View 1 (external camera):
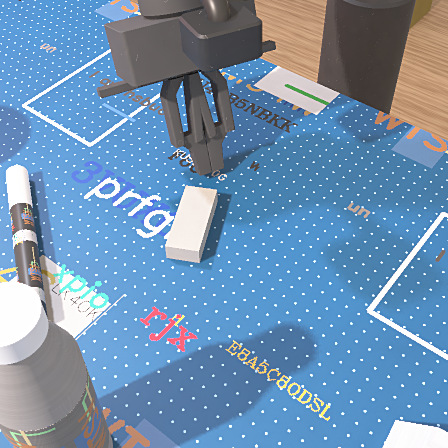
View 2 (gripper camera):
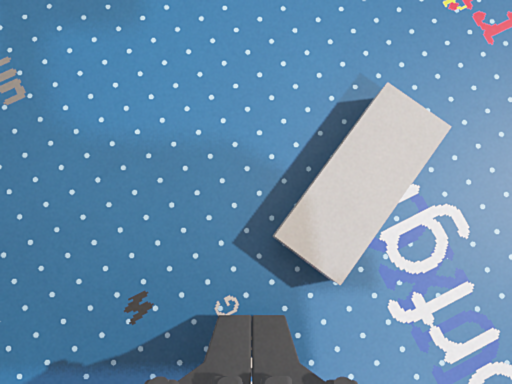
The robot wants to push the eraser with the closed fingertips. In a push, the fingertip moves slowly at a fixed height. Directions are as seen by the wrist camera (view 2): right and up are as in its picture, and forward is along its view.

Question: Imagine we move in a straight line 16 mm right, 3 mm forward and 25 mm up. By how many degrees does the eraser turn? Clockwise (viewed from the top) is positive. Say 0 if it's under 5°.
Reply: 0

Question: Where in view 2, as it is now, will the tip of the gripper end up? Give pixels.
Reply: (303, 246)

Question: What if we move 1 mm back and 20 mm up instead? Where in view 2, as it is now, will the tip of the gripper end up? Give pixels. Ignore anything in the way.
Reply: (251, 265)
